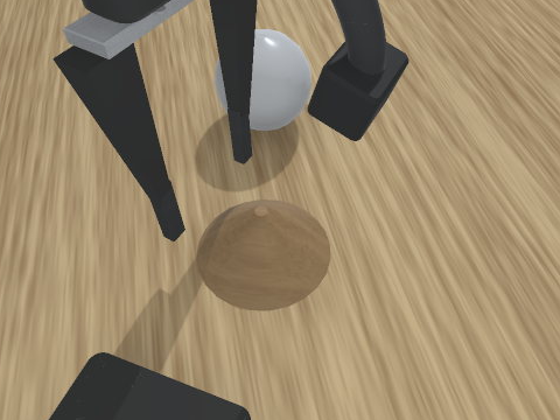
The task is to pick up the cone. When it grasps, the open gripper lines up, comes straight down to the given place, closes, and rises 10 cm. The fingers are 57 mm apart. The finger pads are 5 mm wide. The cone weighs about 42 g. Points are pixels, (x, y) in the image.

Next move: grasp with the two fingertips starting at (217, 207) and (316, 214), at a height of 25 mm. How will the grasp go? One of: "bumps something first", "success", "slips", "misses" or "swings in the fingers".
slips
